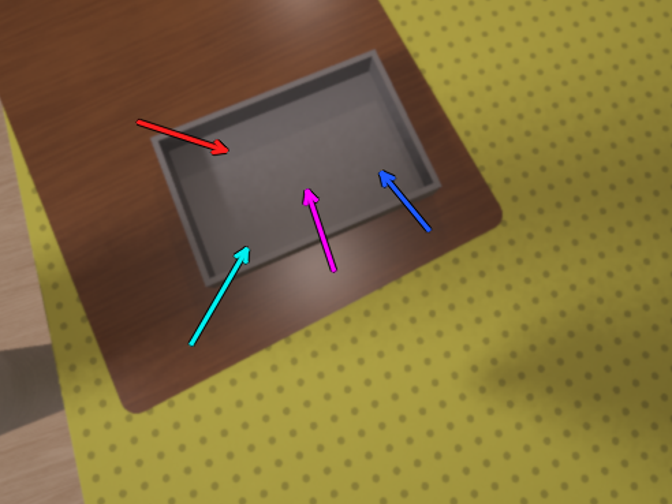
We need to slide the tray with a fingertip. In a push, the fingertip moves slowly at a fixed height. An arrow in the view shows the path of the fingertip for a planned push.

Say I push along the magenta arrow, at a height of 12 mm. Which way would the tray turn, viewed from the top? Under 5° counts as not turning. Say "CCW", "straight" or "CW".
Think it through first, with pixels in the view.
The push goes from (333, 270) to (307, 191).
In the view, it goes mostly up.
The center of mass is at (296, 169).
The push's line passes through the center of mass.
Pushing up, through the center of mass, slides it with almost no turn.
Answer: straight
